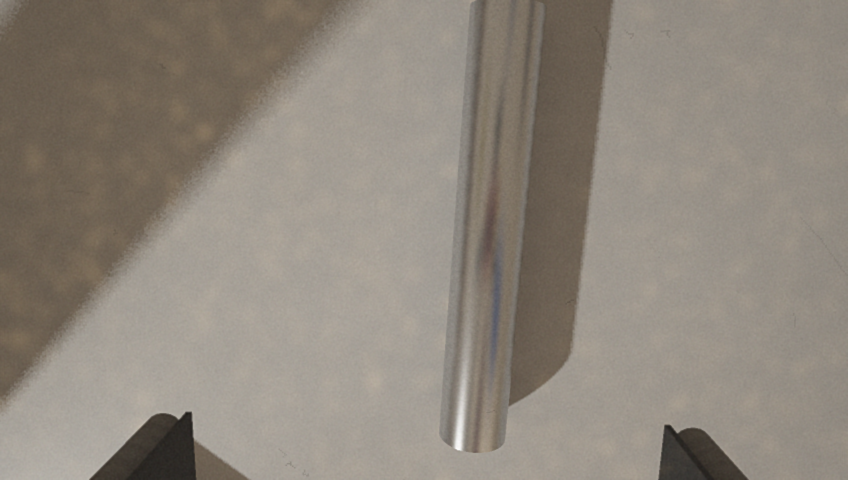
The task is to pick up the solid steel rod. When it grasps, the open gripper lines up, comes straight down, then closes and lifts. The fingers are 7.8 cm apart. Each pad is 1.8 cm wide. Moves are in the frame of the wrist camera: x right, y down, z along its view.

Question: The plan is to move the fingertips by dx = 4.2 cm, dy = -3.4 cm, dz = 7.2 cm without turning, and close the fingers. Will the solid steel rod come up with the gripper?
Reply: Yes.

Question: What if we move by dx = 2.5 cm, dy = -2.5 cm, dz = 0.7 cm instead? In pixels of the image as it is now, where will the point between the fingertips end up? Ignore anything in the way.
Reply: (562, 310)

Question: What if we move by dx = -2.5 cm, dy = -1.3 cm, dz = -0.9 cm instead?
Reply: (264, 401)

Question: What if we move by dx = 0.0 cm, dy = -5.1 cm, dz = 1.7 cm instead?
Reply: (425, 173)
